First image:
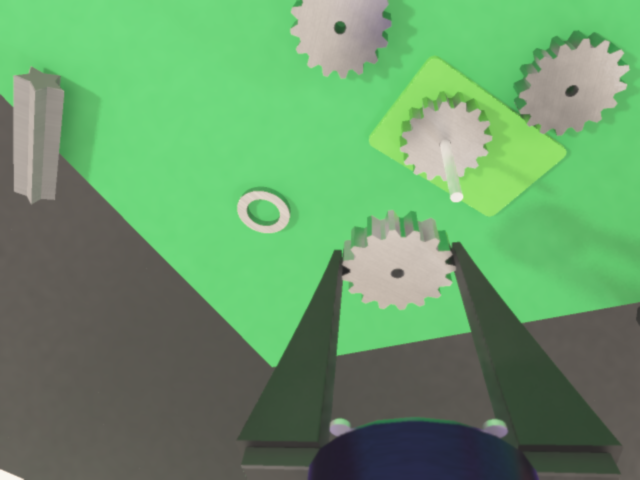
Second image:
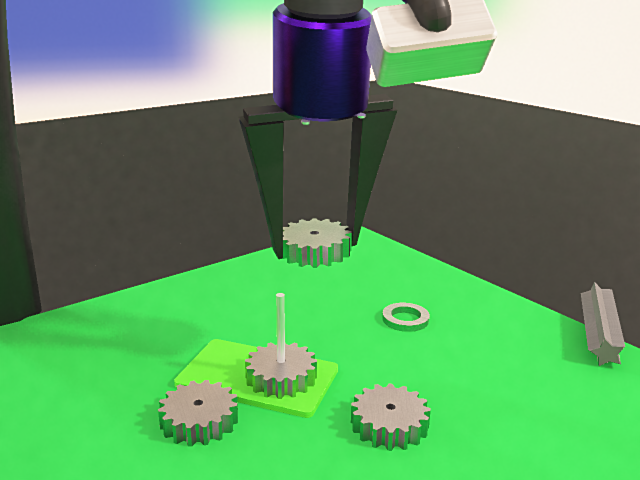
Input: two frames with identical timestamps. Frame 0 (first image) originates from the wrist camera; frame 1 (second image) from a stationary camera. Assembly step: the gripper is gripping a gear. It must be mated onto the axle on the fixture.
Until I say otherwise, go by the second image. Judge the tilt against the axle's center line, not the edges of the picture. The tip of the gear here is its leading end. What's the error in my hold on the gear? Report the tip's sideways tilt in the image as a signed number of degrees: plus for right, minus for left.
2°
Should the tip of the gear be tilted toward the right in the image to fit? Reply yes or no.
no
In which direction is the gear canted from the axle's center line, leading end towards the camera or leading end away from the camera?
away
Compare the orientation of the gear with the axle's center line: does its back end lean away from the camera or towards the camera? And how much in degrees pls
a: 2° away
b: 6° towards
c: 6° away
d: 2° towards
d
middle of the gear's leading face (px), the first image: [395, 252]
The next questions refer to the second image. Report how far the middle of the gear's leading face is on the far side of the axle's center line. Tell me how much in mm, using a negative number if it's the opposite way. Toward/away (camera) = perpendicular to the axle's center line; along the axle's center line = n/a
+23
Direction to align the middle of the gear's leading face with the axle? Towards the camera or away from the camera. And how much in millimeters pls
23 mm towards
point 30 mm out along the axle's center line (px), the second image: [279, 253]
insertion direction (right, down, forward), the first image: [0.12, -0.67, 0.74]
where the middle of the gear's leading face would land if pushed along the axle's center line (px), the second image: [314, 279]
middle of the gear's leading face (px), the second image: [314, 251]
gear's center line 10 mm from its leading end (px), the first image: [397, 267]
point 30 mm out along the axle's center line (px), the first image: [466, 239]
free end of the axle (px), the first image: [456, 197]
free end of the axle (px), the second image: [280, 294]
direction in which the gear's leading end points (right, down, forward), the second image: [0.02, 0.91, 0.42]
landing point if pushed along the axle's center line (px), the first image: [394, 223]
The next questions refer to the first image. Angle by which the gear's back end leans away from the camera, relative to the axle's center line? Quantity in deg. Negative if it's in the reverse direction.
-1
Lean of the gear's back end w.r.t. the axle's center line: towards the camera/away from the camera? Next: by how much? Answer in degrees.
1° towards
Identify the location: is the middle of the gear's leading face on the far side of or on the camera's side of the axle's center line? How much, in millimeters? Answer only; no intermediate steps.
11 mm to the far side
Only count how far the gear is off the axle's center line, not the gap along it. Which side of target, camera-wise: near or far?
Far.
